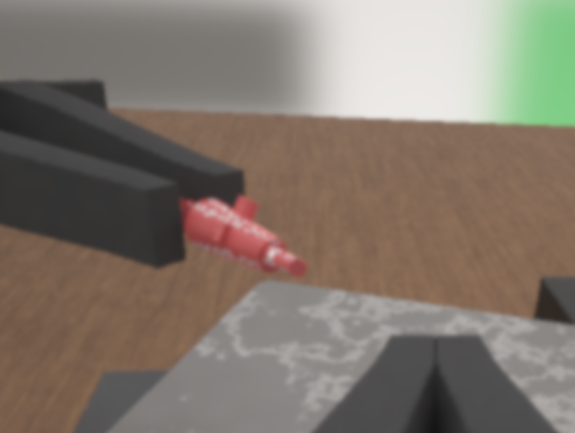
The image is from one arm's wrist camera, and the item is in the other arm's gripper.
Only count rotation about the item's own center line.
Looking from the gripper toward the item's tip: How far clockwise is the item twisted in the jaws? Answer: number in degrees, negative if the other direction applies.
-31
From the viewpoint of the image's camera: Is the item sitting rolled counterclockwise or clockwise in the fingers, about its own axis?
Clockwise
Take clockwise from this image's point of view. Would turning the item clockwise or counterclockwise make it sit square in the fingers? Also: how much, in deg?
31° counterclockwise
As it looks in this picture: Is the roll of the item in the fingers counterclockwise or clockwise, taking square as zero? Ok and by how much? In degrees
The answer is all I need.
31° clockwise
